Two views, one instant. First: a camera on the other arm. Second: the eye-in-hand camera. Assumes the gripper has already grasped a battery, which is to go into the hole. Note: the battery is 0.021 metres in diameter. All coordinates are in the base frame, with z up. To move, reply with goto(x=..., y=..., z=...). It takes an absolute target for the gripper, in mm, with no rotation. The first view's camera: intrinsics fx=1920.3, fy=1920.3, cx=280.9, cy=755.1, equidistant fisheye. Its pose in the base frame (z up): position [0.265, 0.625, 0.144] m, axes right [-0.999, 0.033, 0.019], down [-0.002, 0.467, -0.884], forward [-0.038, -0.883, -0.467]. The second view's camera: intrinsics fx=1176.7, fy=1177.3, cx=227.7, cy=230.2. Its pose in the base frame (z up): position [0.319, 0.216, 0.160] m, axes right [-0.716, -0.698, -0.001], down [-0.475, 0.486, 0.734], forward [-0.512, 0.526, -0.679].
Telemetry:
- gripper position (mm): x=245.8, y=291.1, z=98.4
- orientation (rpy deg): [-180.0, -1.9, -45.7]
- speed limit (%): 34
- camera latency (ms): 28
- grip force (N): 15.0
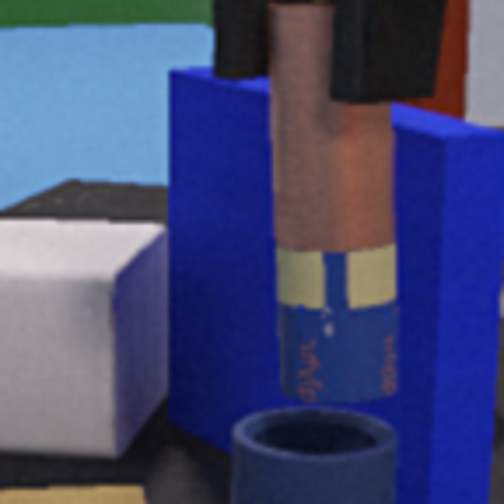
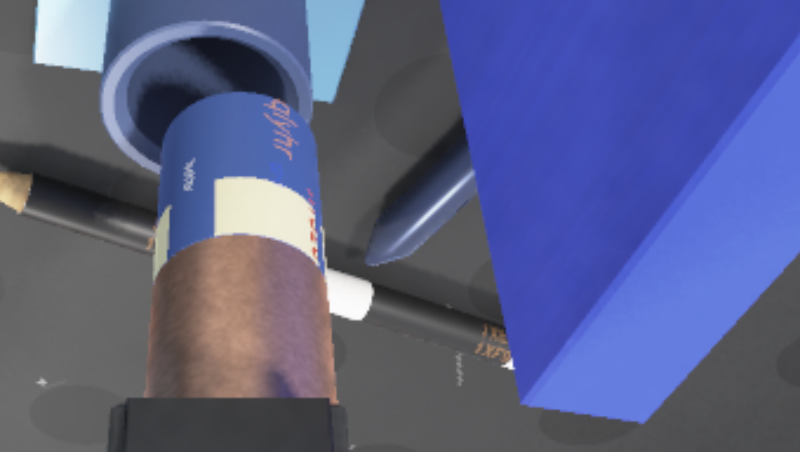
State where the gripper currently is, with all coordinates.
x=245.8, y=291.1, z=98.4
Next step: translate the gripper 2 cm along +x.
goto(x=265.8, y=291.1, z=98.4)
